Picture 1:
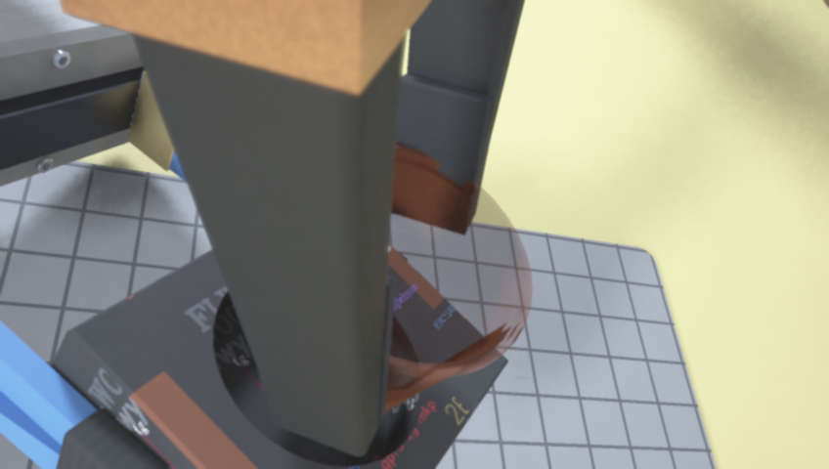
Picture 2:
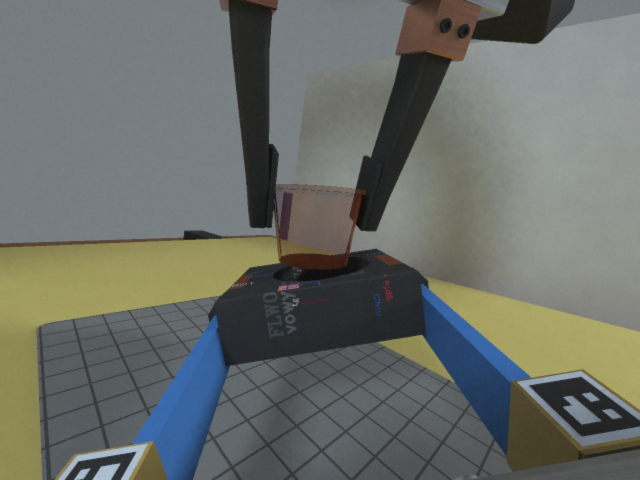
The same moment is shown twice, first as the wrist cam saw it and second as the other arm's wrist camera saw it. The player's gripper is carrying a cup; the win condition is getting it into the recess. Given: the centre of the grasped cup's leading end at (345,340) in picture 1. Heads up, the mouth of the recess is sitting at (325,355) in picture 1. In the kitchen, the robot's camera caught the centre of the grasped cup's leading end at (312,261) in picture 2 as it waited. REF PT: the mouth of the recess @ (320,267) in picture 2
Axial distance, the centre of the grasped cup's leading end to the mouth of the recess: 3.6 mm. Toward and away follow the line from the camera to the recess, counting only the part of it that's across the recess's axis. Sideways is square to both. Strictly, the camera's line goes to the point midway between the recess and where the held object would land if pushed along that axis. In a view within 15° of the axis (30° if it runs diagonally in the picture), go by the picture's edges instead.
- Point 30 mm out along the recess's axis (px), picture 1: (400,270)
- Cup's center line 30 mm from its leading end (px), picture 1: (401,265)
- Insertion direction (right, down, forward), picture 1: [-0.53, 0.61, 0.58]
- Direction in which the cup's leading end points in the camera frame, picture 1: [-0.40, 0.55, 0.73]
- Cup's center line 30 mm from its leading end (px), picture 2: (316,200)
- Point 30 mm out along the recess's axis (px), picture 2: (312,207)
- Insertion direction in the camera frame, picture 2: [0.14, 0.98, 0.11]
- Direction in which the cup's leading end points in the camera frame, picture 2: [-0.06, 0.99, 0.13]
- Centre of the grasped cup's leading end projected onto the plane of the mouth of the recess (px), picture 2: (313,268)
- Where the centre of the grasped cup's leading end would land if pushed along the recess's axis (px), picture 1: (337,349)

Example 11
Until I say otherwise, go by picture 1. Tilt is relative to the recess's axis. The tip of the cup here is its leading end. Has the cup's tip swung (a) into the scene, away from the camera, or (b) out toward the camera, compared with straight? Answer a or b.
a

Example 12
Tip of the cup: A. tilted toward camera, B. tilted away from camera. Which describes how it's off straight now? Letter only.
B

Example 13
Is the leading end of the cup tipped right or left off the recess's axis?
Right

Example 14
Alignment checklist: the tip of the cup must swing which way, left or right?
left

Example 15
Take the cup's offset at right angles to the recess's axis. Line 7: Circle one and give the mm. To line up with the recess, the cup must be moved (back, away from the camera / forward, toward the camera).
Forward, toward the camera, 3.5 mm

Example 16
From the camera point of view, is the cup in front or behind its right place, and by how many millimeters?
Behind, 3.5 mm

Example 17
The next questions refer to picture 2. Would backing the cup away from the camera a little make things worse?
Yes

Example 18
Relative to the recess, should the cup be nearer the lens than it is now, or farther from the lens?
Nearer
